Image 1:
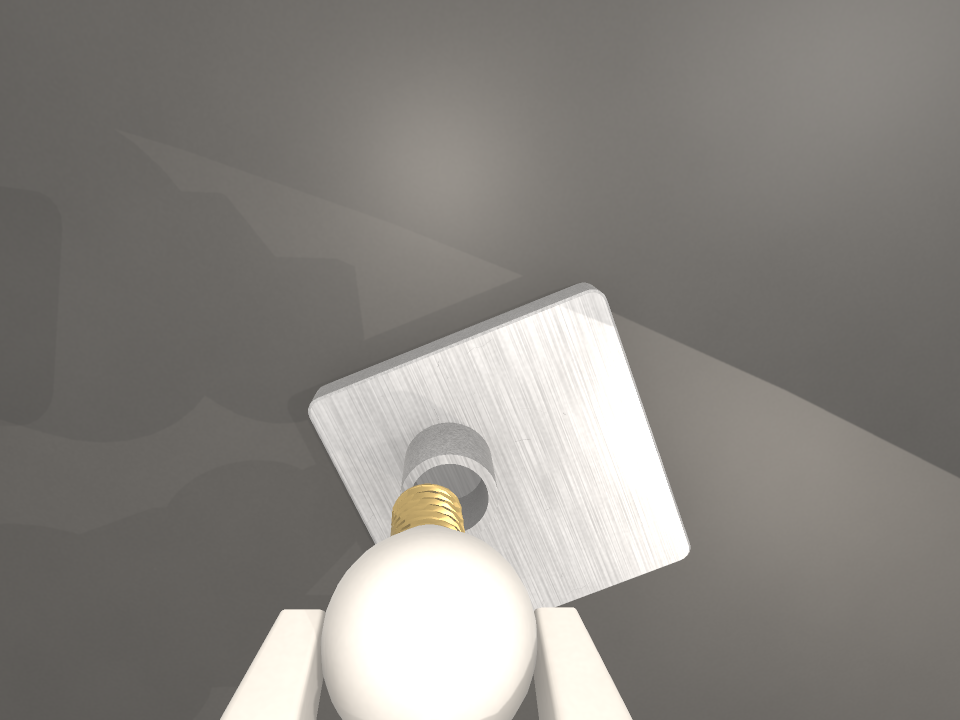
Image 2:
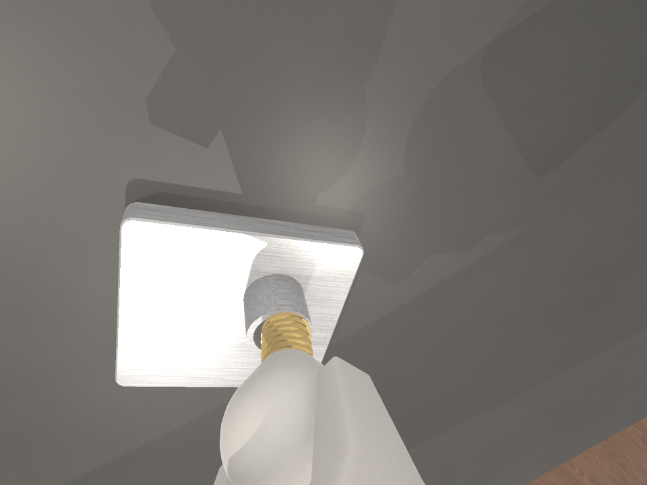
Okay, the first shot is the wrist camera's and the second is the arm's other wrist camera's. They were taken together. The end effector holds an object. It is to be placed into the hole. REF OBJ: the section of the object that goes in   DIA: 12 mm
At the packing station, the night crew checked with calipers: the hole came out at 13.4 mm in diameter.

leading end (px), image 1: (427, 512)
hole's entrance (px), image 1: (449, 499)
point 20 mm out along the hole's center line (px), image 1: (451, 570)
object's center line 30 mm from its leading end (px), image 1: (430, 651)
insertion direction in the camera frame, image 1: [-0.06, -0.28, 0.96]
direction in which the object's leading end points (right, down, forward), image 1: [-0.09, -0.35, 0.93]
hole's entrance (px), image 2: (280, 335)
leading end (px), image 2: (285, 328)
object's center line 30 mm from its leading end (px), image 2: (293, 445)
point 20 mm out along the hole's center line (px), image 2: (291, 403)
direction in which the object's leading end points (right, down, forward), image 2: [-0.13, -0.55, 0.82]
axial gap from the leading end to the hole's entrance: 2 mm
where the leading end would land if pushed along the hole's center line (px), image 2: (284, 323)
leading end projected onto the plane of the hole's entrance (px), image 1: (427, 506)
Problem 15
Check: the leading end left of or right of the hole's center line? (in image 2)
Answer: right
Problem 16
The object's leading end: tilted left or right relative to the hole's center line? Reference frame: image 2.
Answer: right
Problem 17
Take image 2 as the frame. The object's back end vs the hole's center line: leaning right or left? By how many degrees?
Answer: left, 4 deg
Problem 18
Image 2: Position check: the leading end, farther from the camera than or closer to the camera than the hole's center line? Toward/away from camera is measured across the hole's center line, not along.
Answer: closer
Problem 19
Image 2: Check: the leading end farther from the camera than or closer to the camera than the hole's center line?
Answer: closer
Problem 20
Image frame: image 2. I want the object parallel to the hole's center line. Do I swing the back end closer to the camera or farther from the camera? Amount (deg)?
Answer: farther, 1 deg
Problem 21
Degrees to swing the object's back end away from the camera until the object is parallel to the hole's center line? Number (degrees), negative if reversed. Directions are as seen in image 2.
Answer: 1
